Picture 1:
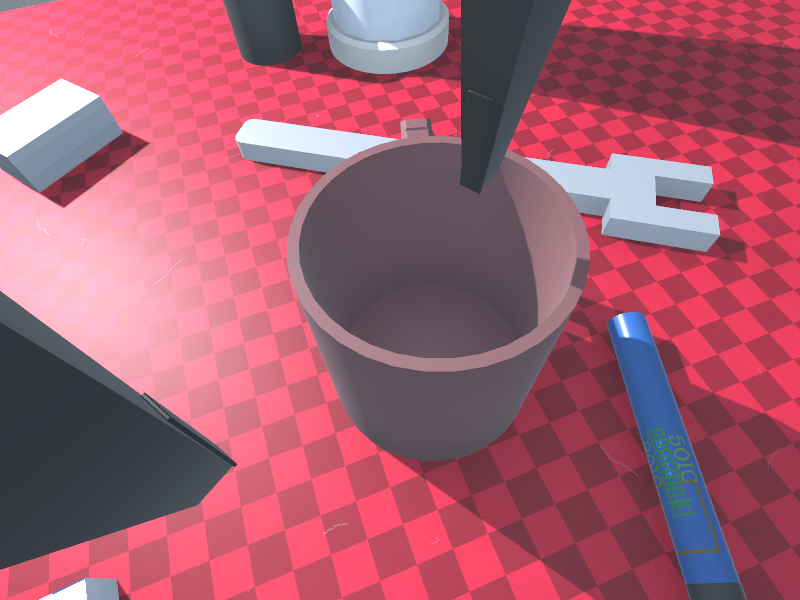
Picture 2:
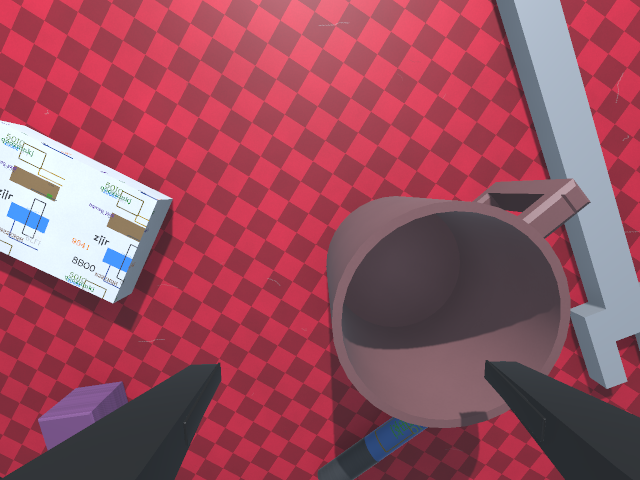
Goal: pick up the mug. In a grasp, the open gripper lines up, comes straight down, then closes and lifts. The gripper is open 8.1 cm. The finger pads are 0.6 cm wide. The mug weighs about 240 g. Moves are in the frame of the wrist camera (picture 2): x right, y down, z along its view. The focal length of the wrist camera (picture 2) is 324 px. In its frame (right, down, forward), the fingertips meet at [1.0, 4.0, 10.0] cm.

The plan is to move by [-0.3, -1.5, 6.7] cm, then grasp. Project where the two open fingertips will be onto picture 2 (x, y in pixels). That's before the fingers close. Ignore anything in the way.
[255, 289] and [412, 287]

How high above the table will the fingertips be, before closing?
3.9 cm

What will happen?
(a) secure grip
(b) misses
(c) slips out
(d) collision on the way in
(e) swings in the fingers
a
